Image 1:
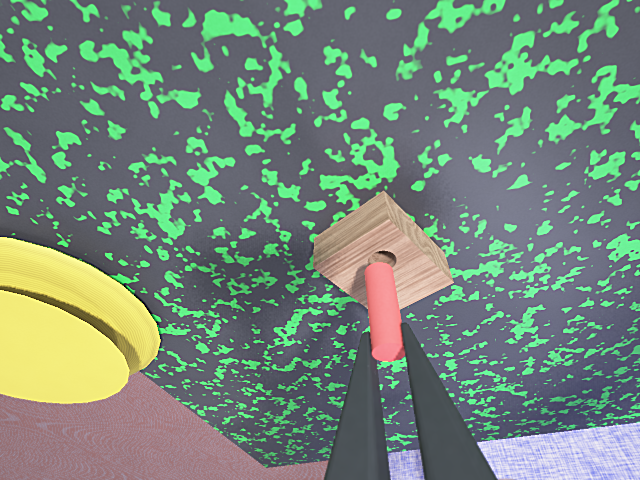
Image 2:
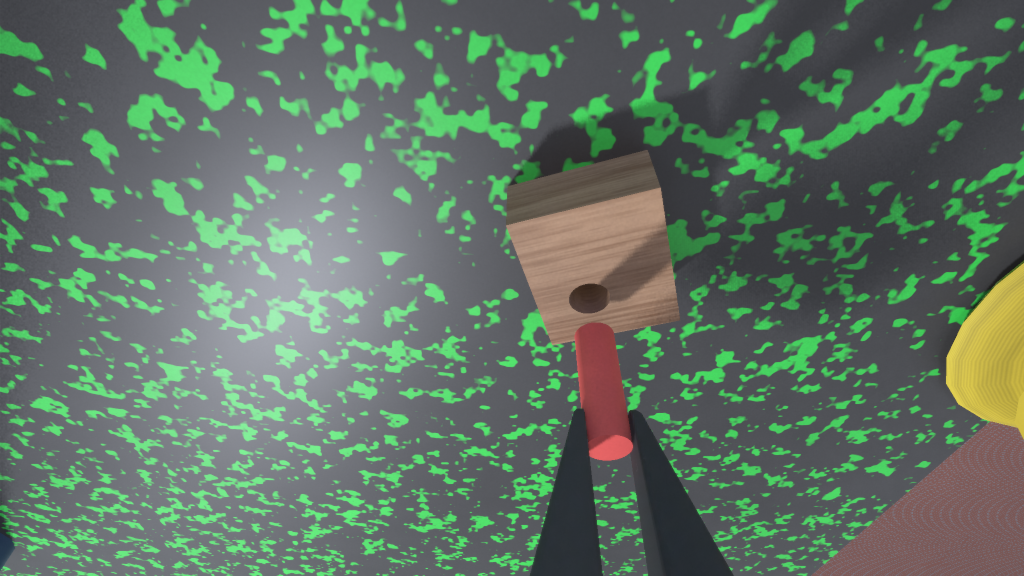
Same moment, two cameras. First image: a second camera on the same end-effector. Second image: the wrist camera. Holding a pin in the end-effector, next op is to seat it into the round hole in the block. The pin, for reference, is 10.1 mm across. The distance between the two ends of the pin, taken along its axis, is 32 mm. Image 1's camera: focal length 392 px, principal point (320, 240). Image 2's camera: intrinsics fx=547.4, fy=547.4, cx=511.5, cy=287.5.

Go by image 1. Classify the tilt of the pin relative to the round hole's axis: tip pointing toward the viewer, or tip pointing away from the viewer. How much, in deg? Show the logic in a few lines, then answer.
If it were straight, the pin would be seen about 47° from end-on
It's seen about 47° from end-on
Its back end leans 47 - 47 = 0°
Final answer: 0°
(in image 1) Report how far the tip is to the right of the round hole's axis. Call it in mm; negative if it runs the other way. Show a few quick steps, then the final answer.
Tip at (378, 272), round hole at (382, 261)
Gap along the axis ≈ 9.3 mm
Pushed straight in, it lands at (376, 254)
Its miss has a component of 4.8 px to the left
Scale that way ≈ 2.68 px/mm
Offset = 4.8 / 2.68 = 1.8 mm
Final answer: -1.8
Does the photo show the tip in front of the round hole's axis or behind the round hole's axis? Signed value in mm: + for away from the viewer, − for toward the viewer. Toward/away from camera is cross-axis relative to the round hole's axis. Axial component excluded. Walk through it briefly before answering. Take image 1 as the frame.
Image 1: tip at (378, 272), round hole at (382, 261)
Image 2: tip at (594, 335), round hole at (589, 298)
Let g be the gap along the axis, d the offset away from image 1's camera, and s the offset to the right in image 1
s ≈ -1.8 mm
In image 1 it looks 3.8 mm out along the axis: 0.72 g + 0.7 d + 0.01 s = 3.8
In image 2 it looks 9.6 mm out along the axis: 0.69 g - 0.65 d - 0.3 s = 9.6
Solving: g = 9.3 mm, d = -4.1 mm
Final answer: -4.1
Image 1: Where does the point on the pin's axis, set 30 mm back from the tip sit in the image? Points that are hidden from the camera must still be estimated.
(388, 345)
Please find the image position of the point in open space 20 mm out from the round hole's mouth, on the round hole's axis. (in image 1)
(388, 302)
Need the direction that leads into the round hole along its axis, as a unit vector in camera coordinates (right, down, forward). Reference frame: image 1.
[0.02, -0.67, 0.74]
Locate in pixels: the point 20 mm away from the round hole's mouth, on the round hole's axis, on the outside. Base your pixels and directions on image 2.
(597, 357)
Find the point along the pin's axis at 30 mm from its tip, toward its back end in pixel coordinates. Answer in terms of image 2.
(607, 438)
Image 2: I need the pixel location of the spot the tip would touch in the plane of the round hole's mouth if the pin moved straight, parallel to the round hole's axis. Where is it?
(590, 310)
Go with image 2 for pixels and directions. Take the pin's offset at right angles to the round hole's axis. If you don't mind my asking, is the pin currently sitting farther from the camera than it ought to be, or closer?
farther
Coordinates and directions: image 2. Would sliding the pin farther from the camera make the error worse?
Yes
